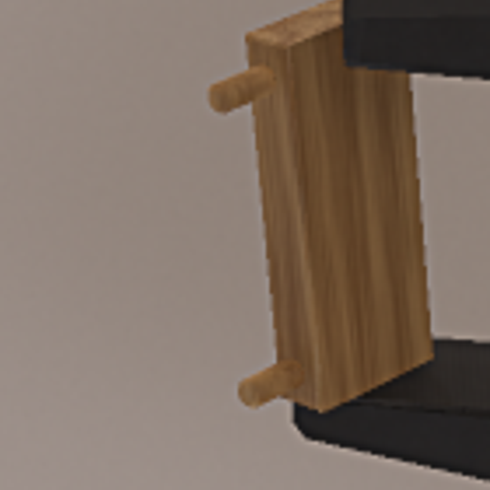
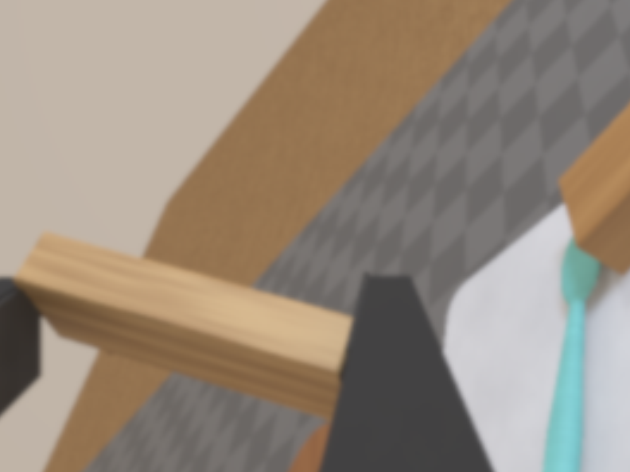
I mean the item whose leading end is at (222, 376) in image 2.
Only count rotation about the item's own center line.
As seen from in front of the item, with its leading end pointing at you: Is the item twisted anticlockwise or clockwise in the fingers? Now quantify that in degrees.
Anticlockwise, 16°
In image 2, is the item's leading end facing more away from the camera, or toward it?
Away
